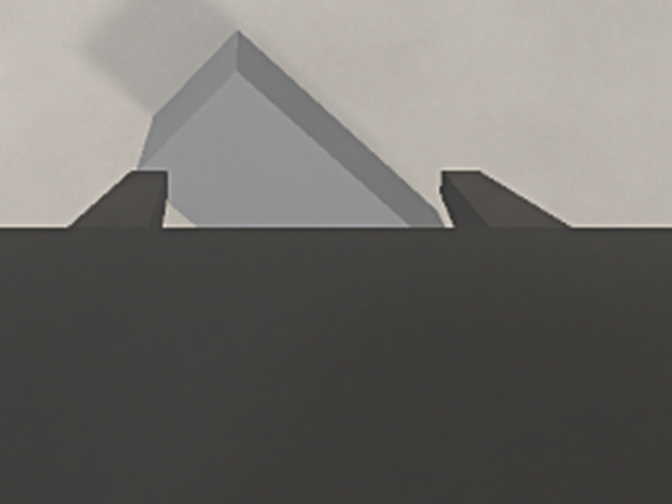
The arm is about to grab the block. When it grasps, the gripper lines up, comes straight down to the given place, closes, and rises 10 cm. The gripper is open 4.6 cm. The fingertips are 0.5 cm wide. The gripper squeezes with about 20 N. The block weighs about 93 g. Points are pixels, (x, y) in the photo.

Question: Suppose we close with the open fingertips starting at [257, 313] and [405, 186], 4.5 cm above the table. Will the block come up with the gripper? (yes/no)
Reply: no
